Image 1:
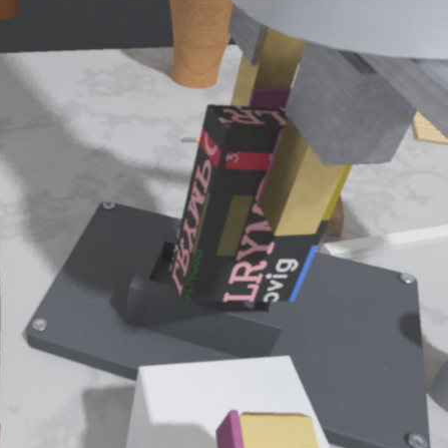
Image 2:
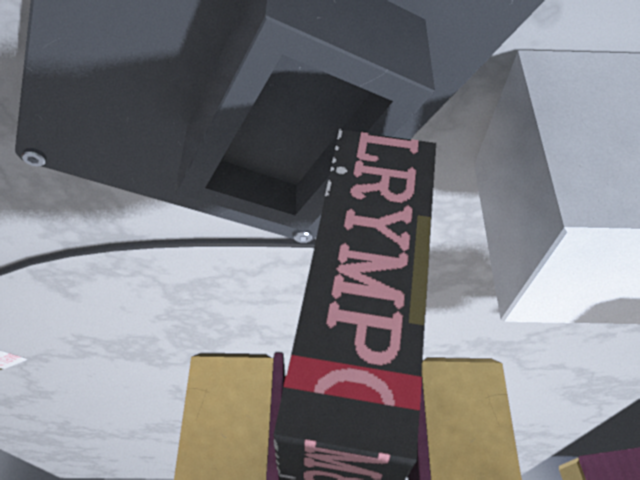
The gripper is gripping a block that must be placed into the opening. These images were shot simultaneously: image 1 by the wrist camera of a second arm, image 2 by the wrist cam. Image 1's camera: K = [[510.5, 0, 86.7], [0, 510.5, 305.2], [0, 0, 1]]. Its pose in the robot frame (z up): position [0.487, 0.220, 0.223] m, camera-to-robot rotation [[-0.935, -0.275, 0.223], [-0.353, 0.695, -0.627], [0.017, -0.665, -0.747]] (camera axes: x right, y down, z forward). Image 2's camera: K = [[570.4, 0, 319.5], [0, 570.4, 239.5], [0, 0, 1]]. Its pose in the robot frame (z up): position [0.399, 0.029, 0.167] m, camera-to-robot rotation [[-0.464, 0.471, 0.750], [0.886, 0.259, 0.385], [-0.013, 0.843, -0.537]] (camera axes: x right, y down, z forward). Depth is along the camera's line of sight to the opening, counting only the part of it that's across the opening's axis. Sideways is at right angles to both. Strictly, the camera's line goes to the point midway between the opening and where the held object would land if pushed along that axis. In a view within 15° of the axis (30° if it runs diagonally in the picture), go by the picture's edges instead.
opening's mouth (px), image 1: (213, 274)
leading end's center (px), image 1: (230, 285)
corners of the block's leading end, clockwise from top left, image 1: (171, 271), (272, 271), (292, 301), (183, 301)
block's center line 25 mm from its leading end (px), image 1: (250, 223)
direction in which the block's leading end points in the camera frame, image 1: [-0.08, 0.77, 0.63]
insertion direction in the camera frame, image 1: [-0.02, 0.66, 0.75]
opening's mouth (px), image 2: (289, 148)
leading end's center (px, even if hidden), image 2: (376, 203)
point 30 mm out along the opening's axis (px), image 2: (283, 264)
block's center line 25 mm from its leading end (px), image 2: (362, 302)
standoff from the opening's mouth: 13.4 mm
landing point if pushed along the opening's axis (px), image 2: (374, 156)
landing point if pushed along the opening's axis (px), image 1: (222, 310)

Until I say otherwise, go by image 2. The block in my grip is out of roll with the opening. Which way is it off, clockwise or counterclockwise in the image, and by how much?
Counterclockwise, by 26°.

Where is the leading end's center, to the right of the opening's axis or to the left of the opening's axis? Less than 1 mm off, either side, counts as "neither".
right

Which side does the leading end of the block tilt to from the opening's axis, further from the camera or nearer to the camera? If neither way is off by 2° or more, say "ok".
further

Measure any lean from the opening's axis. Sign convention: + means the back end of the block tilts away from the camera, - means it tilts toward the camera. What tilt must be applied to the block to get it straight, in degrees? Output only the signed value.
+5

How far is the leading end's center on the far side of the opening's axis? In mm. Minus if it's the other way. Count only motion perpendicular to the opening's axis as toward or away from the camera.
2.5

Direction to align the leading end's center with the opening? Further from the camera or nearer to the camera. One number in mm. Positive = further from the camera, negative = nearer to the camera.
-2.5

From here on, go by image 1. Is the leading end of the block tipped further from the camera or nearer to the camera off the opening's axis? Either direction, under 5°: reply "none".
nearer
